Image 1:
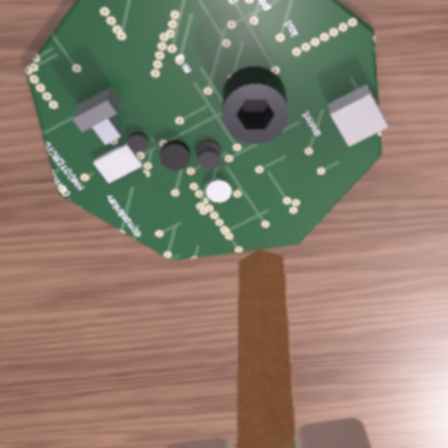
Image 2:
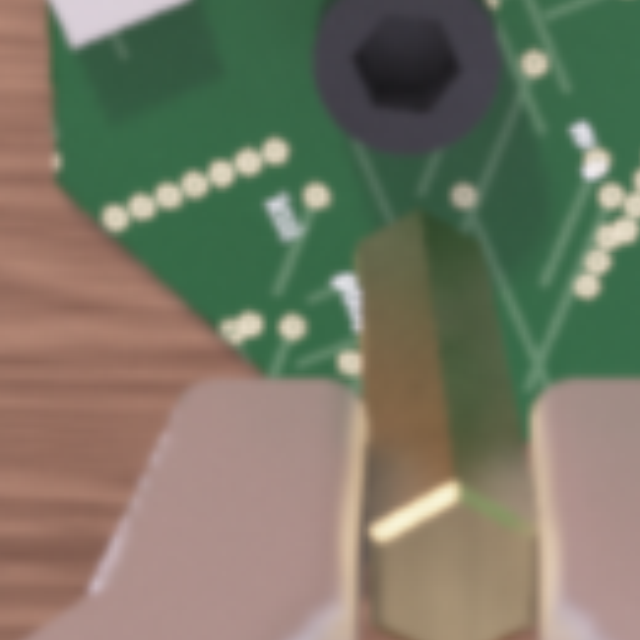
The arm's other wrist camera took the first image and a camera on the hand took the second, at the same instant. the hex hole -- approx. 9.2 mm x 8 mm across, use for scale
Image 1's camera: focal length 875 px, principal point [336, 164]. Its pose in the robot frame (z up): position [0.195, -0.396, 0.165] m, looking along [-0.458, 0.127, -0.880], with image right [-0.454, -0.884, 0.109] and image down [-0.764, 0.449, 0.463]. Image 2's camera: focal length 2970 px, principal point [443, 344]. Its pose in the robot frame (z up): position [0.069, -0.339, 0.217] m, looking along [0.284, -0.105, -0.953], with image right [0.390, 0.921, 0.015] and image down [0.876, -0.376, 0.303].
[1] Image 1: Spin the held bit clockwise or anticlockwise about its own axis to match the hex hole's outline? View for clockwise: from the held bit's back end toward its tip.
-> anticlockwise

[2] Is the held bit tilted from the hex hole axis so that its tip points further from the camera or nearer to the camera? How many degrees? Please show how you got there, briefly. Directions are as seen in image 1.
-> Tip at [262, 267]
30 mm back along its center line: [266, 393]
If it were straight, that would be at [269, 386]
The difference has a component of 6.6 px further from the camera
At about 5.32 px/mm, that's 6.6 / 5.32 = 1.2 mm
Its back end leans asin(1.2 / 30) = 2° that way, so its tip points nearer to the camera
Answer: 2° nearer

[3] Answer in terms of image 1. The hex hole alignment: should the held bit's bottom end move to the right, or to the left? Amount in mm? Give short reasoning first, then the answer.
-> Tip at [262, 267], hex hole at [255, 114]
Gap along the axis ≈ 63.4 mm
Pushed straight in, it lands at [253, 116]
Its miss has a component of 2.5 px to the left
Scale that way ≈ 4.25 px/mm
Offset = 2.5 / 4.25 = 0.6 mm
Answer: 0.6 mm right

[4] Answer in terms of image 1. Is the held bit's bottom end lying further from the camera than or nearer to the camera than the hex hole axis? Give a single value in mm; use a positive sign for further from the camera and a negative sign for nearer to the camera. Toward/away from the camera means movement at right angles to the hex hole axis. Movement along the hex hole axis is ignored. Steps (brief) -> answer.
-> Image 1: tip at [262, 267], hex hole at [255, 114]
Image 2: tip at [419, 274], hex hole at [406, 64]
Let g be the gap along the axis, d the offset away from image 1's camera, and s the offset to the right in image 1
s ≈ -0.6 mm
In image 1 it looks 26.5 mm out along the axis: 0.41 g + 0.91 d = 26.5
In image 2 it looks 13.1 mm out along the axis: 0.21 g - 0.97 d - 0.07 s = 13.1
Solving: g = 63.8 mm, d = 0.4 mm
Answer: 0.4
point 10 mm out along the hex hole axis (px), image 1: [256, 132]
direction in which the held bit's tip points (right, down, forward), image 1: [-0.09, -0.50, 0.86]
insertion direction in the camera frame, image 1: [-0.11, -0.46, 0.88]
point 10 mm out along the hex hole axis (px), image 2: [407, 90]
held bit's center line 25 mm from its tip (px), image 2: [432, 386]
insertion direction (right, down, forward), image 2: [-0.01, -0.30, 0.95]
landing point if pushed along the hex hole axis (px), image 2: [414, 59]
